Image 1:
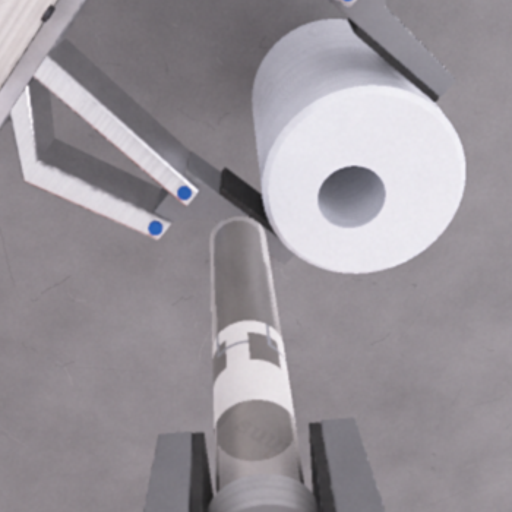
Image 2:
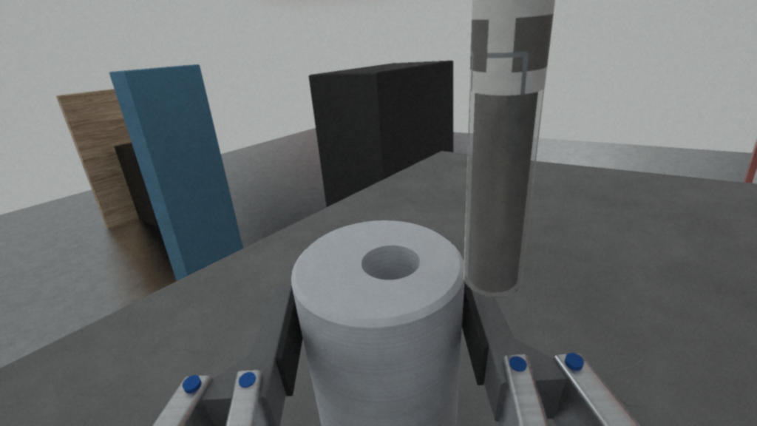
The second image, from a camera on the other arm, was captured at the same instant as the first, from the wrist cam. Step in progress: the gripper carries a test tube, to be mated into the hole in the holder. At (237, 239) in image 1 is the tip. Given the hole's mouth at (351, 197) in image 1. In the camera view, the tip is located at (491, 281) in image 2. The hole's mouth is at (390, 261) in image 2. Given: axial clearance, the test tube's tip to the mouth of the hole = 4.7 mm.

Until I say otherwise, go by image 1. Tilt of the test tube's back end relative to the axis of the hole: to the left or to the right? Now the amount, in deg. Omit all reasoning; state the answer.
1 deg right
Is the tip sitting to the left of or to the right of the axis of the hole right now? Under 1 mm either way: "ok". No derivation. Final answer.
left
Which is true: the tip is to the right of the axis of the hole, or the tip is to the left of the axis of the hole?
left
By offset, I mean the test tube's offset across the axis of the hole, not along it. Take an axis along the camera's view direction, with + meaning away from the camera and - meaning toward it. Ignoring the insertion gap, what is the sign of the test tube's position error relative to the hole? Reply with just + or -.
+
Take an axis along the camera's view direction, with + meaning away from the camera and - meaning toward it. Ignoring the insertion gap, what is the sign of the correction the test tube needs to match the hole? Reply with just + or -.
-
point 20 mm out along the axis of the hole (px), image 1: (362, 229)
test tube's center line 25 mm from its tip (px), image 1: (242, 284)
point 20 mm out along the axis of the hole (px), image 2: (387, 209)
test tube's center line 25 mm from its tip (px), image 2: (497, 202)
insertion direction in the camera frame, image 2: [0.06, 0.88, 0.48]
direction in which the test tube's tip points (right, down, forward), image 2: [0.07, 0.88, 0.46]
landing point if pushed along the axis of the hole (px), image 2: (490, 293)
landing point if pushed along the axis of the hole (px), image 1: (237, 231)
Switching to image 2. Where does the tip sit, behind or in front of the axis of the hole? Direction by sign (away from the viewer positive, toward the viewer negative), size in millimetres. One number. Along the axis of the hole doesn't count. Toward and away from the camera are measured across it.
-14.5
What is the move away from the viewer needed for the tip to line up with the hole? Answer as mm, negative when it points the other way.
14.5
